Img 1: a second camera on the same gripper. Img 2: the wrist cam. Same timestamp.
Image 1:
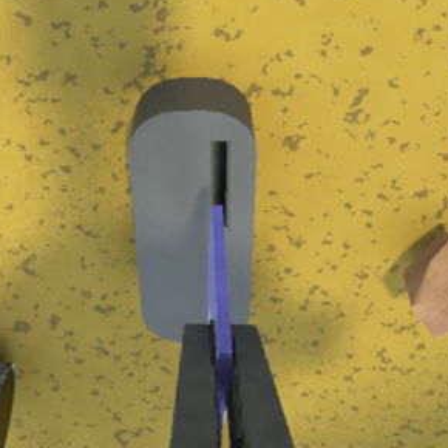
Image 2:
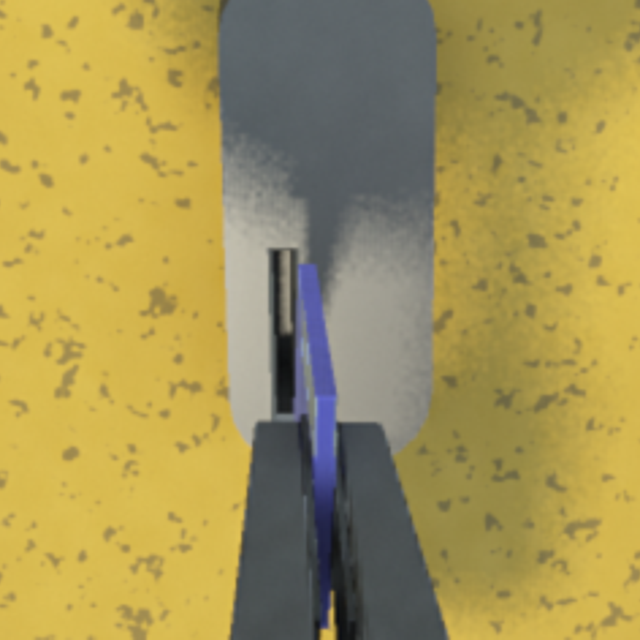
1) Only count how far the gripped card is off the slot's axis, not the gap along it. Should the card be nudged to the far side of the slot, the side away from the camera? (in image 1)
No
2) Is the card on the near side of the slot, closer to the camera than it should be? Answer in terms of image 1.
No
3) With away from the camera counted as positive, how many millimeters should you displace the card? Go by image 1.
-5 mm
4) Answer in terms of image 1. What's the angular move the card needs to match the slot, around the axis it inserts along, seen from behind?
3 degrees counterclockwise
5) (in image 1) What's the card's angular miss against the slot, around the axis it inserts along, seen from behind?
3 degrees clockwise
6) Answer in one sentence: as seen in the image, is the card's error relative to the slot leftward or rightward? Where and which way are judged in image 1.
Its error is leftward.
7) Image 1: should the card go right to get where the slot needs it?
yes
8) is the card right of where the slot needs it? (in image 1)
no
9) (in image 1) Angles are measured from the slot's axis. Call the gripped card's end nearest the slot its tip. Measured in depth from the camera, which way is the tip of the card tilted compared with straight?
Toward the camera
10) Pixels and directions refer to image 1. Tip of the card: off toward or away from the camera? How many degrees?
Toward, 5°
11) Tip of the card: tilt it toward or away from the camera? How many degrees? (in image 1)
Away, 5°
